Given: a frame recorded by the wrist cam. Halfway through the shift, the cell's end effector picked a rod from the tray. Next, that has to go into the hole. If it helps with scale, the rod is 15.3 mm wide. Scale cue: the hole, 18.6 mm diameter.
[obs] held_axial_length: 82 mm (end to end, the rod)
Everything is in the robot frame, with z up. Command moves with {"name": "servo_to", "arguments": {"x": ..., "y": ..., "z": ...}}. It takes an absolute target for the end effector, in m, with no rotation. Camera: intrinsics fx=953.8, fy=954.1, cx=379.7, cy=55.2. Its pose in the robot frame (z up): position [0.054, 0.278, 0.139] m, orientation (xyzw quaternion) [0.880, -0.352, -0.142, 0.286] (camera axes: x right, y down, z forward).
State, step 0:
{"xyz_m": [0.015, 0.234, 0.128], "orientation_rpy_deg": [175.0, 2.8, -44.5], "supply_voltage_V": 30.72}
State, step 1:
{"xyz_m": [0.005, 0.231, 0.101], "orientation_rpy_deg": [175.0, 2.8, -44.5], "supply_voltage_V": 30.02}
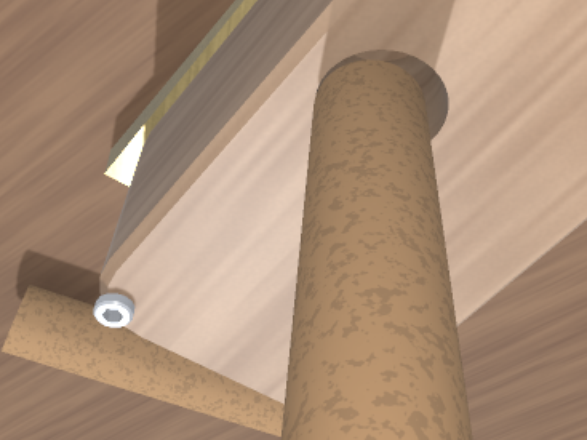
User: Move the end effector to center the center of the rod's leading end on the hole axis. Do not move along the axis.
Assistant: {"name": "servo_to", "arguments": {"x": 0.005, "y": 0.229, "z": 0.101}}
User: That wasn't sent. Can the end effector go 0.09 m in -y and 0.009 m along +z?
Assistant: {"name": "servo_to", "arguments": {"x": 0.005, "y": 0.141, "z": 0.110}}
